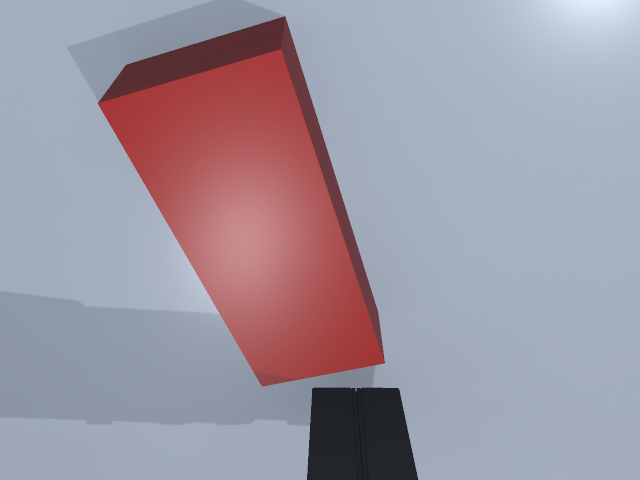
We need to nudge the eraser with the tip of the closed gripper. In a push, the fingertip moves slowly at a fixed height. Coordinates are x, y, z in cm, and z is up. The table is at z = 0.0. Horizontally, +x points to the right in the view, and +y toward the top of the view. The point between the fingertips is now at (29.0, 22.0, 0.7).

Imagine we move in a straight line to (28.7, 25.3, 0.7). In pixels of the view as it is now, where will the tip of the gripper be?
(343, 308)

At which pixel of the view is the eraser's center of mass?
(271, 232)

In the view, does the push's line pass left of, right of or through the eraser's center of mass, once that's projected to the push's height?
Right of it

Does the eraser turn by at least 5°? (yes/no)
yes
